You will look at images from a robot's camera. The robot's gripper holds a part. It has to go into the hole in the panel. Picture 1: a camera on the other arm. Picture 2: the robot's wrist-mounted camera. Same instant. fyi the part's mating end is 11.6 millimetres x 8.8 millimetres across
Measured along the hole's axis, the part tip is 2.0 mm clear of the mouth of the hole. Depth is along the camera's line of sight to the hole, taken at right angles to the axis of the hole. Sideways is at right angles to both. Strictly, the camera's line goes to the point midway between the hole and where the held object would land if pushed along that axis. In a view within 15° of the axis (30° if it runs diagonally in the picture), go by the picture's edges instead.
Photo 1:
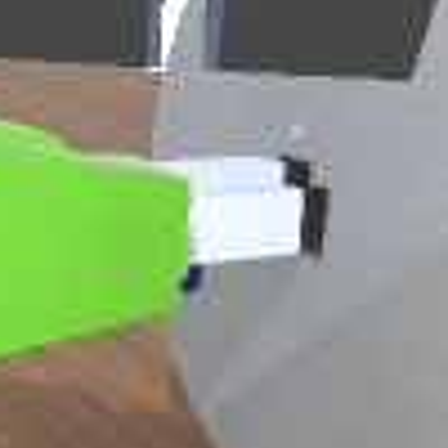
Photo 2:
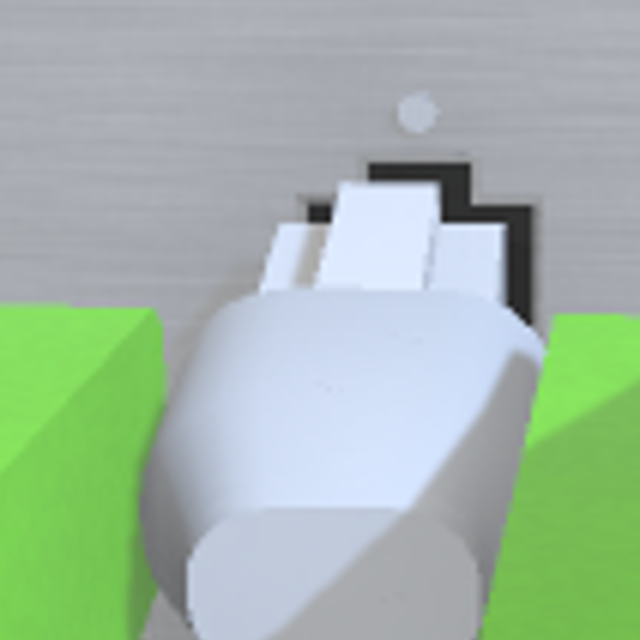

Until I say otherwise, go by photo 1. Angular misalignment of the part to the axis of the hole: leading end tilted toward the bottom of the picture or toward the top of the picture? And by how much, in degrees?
up, 4°
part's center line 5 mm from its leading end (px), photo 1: [229, 214]
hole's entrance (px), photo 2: [421, 266]
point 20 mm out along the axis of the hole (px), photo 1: [126, 210]
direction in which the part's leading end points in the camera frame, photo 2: [-0.04, -0.46, 0.89]
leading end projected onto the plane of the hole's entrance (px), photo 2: [398, 266]

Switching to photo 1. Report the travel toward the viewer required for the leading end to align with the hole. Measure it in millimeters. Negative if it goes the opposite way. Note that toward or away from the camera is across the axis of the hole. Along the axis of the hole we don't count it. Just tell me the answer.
1.2

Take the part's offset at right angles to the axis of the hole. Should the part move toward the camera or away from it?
toward
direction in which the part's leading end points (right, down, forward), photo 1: [0.82, 0.05, 0.57]
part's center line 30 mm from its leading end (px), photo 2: [341, 558]
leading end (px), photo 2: [394, 278]
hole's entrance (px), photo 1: [290, 213]
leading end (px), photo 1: [268, 211]
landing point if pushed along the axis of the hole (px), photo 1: [283, 211]

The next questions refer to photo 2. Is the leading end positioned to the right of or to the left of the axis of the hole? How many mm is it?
left, 1.1 mm

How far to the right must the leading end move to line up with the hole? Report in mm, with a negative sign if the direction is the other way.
1.1
